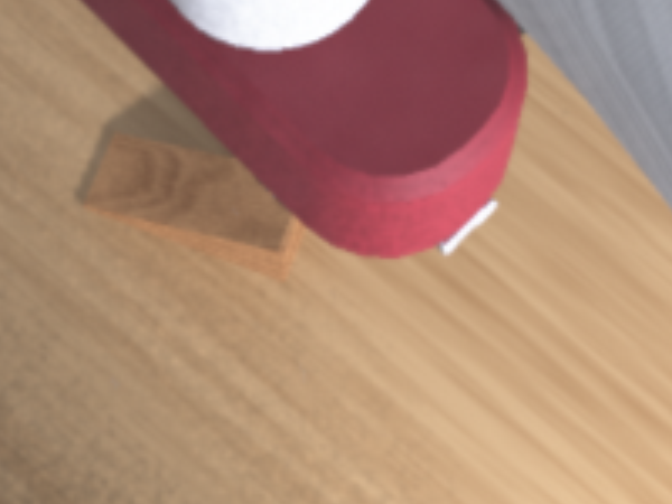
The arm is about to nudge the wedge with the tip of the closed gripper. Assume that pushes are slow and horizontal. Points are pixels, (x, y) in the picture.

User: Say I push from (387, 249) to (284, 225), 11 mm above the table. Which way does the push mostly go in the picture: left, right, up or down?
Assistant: left

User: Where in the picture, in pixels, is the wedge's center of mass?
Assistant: (225, 208)

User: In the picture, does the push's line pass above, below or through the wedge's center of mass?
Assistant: Through it

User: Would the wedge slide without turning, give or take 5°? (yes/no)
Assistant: yes
